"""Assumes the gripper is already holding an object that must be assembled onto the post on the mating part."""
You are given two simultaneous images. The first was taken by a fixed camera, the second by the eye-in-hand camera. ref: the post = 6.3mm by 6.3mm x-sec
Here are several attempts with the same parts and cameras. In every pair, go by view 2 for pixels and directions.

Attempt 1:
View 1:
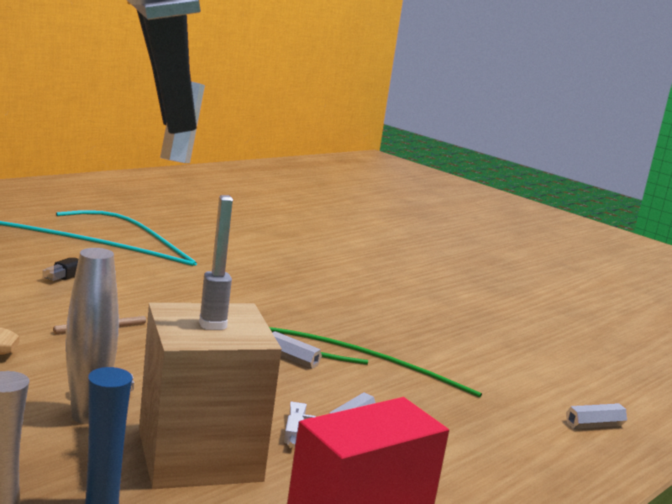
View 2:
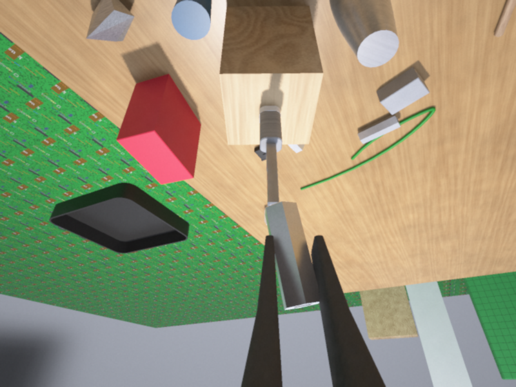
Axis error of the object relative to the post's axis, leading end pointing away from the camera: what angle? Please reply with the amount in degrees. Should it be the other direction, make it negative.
-9

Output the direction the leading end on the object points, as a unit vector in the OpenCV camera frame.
[-0.17, -0.88, 0.43]

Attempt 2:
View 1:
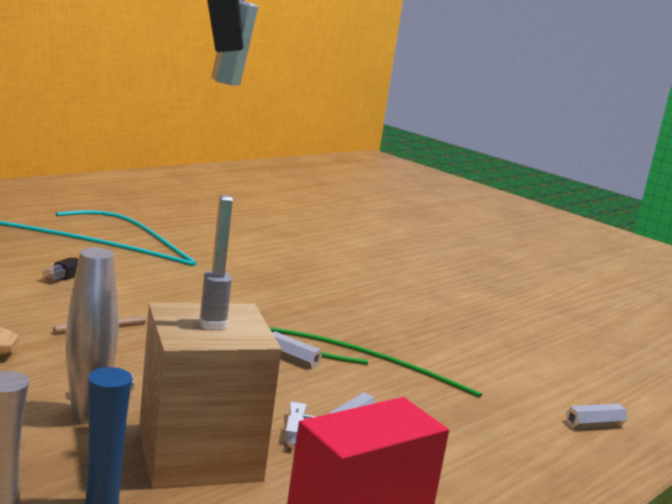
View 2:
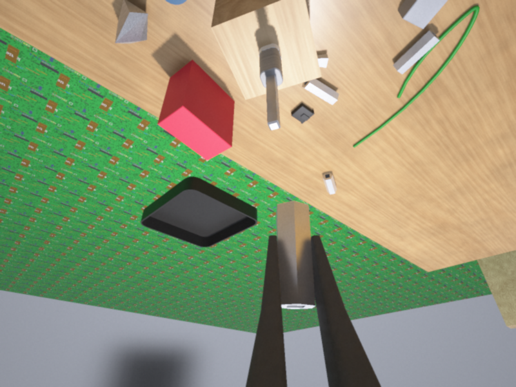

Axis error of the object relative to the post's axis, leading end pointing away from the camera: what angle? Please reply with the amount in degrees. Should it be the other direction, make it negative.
-7

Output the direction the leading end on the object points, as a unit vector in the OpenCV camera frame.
[0.02, -0.88, 0.47]

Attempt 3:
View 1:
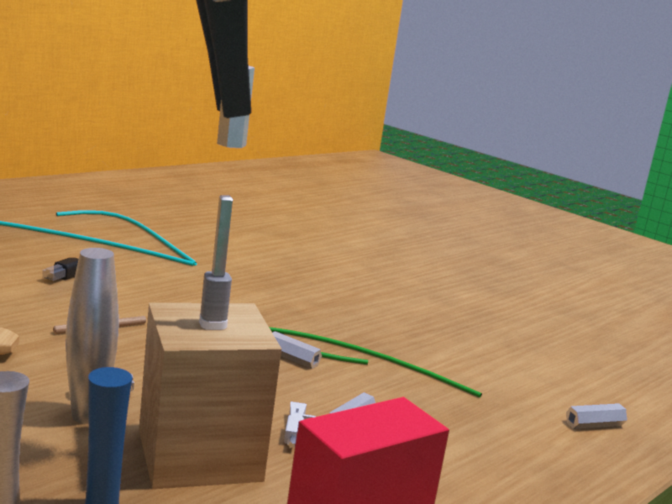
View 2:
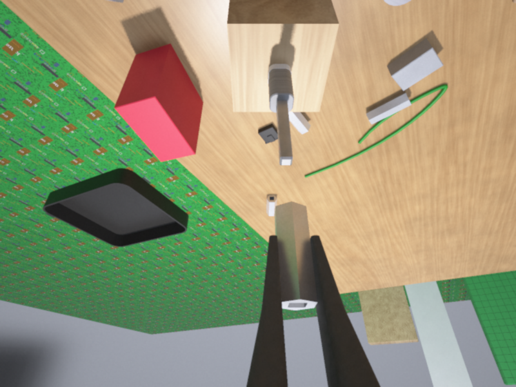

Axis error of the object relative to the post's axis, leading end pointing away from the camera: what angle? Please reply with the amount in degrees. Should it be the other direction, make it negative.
0

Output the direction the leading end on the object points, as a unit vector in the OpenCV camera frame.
[0.00, -0.82, 0.58]

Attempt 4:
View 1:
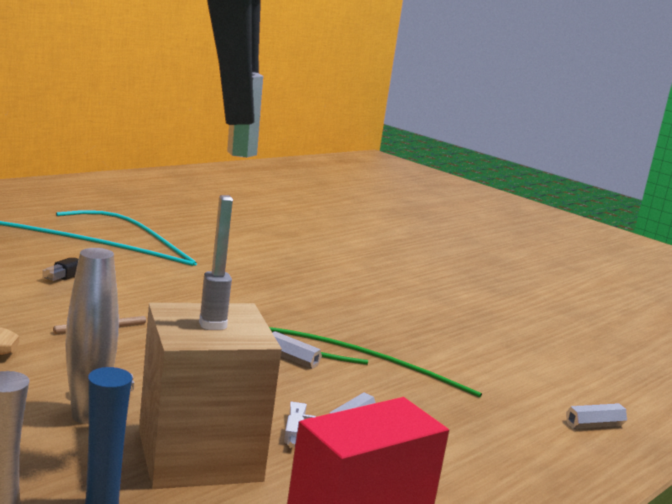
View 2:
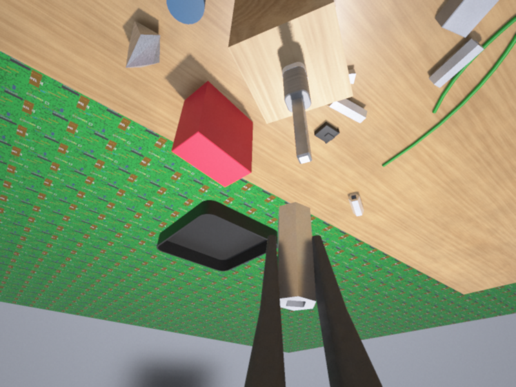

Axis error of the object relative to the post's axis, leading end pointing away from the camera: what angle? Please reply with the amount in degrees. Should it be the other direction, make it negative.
2

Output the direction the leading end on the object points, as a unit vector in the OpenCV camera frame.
[0.06, -0.78, 0.63]

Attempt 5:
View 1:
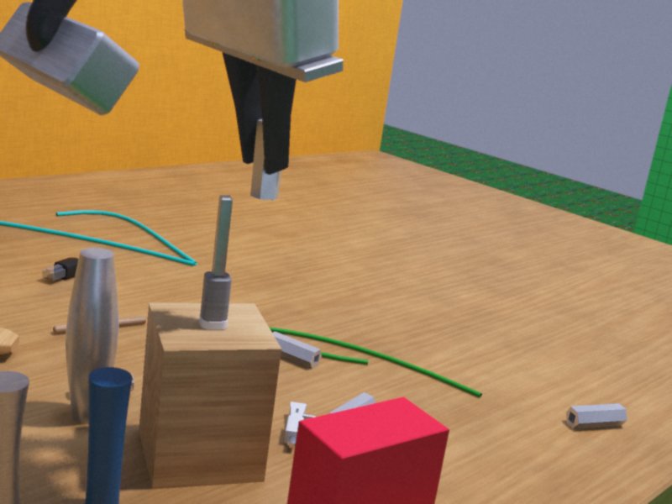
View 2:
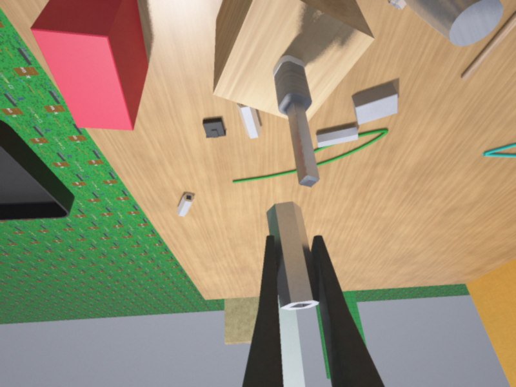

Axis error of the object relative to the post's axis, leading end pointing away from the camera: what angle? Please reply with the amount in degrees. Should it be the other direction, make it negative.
-2

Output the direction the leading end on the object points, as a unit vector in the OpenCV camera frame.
[-0.11, -0.84, 0.53]

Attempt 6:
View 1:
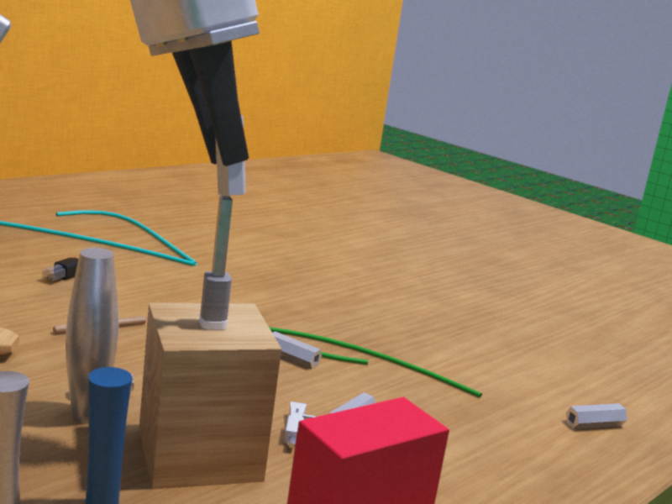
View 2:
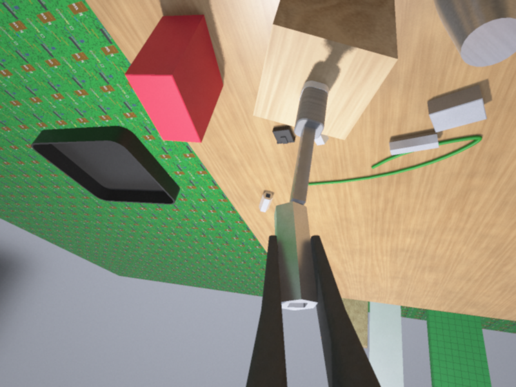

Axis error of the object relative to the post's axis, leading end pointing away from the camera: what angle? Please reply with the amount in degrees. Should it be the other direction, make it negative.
4

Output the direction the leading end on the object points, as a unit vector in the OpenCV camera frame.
[0.00, -0.82, 0.58]
